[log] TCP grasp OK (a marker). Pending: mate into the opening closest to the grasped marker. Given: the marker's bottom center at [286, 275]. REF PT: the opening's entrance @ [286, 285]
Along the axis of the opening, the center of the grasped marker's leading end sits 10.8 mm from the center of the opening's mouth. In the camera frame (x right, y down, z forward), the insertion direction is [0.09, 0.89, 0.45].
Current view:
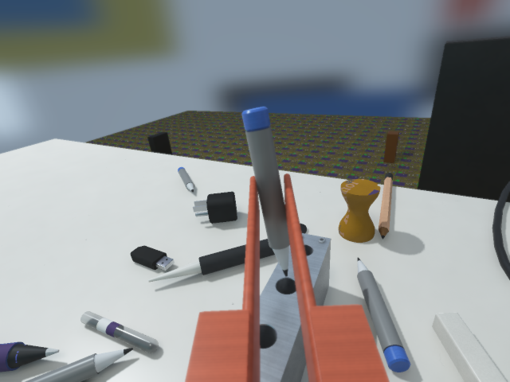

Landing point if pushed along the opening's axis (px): [287, 289]
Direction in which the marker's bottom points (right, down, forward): [0.20, 0.93, 0.32]
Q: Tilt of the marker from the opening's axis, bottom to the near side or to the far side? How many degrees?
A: Near side, 7 deg
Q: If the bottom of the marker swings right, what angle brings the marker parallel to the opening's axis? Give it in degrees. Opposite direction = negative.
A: -7
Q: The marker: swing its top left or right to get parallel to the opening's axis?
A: Right
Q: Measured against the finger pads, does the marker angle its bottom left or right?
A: Right
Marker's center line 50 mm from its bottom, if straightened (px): [282, 199]
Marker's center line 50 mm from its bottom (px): [270, 195]
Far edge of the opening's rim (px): [286, 277]
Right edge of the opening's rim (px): [297, 285]
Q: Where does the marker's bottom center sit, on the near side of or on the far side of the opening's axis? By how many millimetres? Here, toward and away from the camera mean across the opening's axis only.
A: Near side, 3 mm
